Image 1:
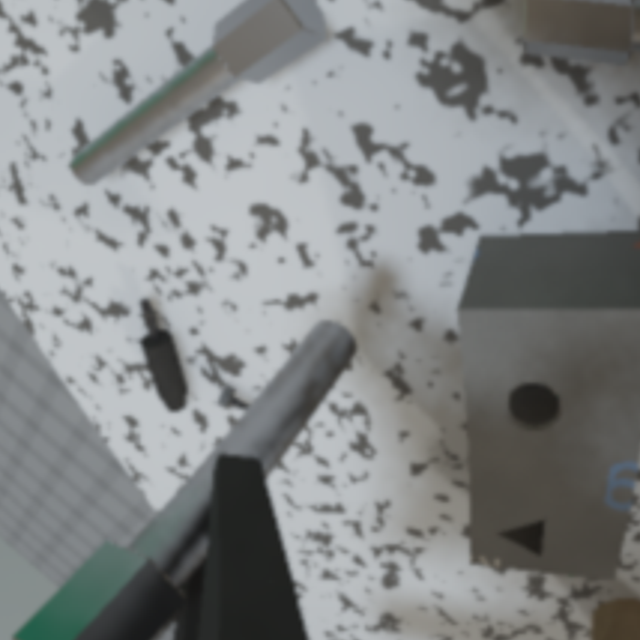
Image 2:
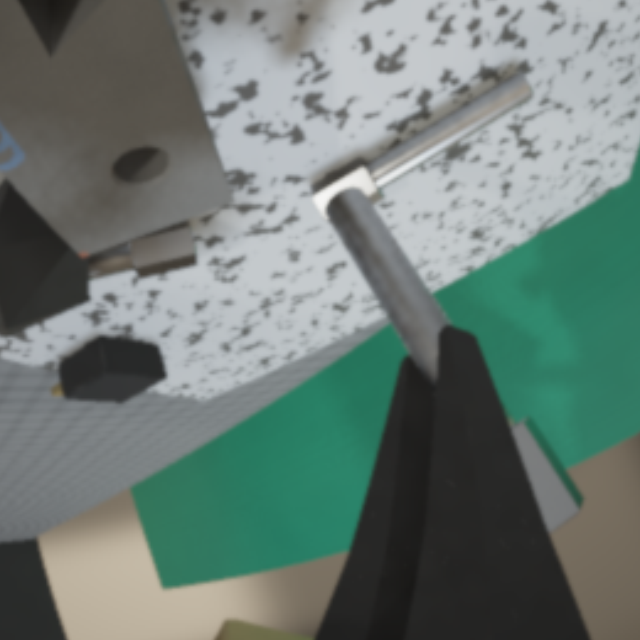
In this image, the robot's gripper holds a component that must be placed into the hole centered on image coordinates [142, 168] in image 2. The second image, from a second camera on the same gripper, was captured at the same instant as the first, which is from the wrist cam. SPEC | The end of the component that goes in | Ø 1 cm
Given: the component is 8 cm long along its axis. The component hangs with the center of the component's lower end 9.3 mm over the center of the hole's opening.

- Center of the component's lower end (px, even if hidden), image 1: (335, 338)
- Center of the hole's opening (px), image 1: (533, 407)
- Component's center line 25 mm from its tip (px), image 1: (271, 424)
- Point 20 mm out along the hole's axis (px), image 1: (517, 479)
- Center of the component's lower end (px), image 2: (341, 199)
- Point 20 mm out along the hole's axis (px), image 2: (163, 256)
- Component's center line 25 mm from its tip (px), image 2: (400, 290)
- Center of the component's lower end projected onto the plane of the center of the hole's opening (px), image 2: (326, 166)
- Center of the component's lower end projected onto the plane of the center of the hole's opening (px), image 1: (350, 312)
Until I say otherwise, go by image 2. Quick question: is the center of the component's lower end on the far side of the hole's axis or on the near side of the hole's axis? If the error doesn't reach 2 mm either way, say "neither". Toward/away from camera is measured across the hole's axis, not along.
Far side
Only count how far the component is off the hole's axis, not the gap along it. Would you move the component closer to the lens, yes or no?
Yes
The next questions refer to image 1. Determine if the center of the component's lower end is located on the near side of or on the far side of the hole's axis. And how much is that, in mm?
6.9 mm to the near side
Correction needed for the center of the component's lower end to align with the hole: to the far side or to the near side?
Far side
